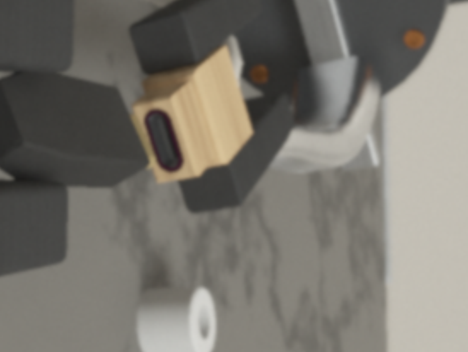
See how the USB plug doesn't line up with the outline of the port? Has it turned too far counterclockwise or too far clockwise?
counterclockwise
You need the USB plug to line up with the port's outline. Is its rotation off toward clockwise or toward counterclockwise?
It's off toward counterclockwise.
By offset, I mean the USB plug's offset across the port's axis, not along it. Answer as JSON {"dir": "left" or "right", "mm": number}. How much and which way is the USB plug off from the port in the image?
{"dir": "right", "mm": 1.0}
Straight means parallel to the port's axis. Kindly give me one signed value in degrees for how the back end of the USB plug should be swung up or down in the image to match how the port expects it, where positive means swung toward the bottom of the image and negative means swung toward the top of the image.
+23°
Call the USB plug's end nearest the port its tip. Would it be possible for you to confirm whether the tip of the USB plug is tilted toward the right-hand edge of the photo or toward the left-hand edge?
It is tilted toward the right-hand edge.
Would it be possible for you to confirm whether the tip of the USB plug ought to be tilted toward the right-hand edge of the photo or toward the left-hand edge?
It ought to be tilted toward the left-hand edge.
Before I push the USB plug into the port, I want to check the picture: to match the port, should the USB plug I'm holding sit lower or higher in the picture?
lower
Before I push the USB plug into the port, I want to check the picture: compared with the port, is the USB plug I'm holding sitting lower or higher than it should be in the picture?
higher
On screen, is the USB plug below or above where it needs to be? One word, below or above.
above
